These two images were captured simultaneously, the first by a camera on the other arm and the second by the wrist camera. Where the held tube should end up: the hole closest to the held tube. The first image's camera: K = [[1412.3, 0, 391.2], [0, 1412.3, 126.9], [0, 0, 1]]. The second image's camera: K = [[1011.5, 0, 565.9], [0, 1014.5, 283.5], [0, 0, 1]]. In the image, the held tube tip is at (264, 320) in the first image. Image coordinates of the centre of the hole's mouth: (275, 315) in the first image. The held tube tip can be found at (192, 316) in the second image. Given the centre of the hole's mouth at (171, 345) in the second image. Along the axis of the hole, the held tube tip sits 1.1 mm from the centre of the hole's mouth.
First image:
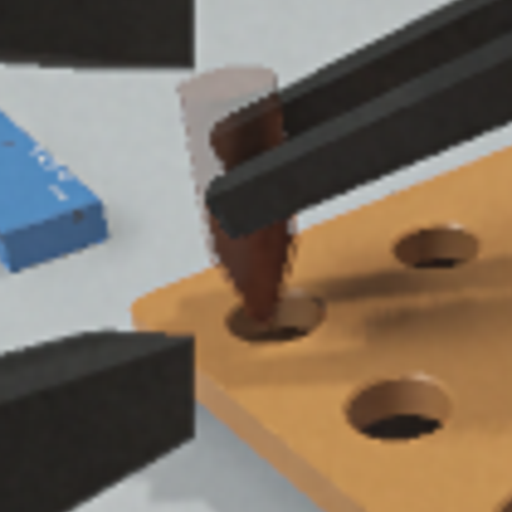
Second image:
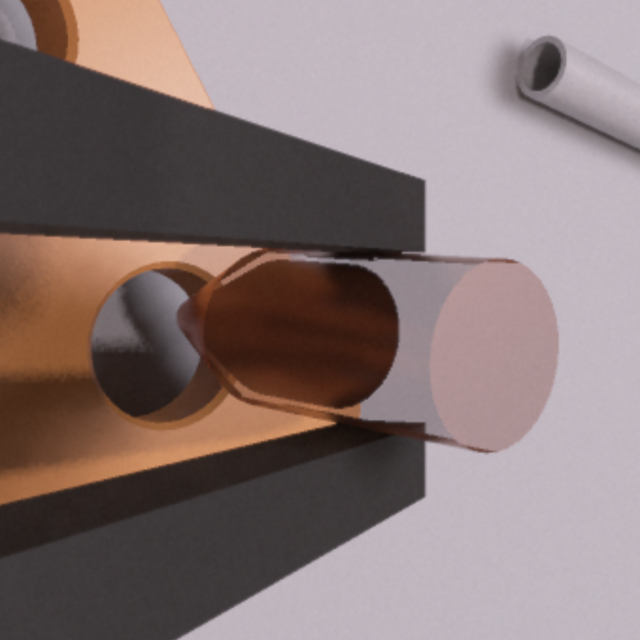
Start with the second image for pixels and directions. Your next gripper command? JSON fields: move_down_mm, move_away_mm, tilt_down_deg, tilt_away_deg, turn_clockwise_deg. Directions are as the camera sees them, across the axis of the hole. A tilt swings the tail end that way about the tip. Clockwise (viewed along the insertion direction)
{"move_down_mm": 3.0, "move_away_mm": -1.4, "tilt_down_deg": -3, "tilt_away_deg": -2, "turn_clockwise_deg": 0}
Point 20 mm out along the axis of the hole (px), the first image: (262, 207)
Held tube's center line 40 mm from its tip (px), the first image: (228, 88)
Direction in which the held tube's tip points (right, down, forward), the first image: [0.11, 0.93, 0.36]
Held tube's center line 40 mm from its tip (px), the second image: (490, 354)
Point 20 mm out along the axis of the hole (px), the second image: (292, 354)
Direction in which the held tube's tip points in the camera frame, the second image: [-0.79, -0.05, 0.61]
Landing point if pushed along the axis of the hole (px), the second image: (186, 316)
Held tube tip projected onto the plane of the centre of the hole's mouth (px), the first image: (265, 326)

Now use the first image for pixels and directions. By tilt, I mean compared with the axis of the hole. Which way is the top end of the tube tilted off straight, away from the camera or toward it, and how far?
Away from the camera, 3 degrees

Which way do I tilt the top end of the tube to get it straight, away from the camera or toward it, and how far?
Toward the camera, 3 degrees
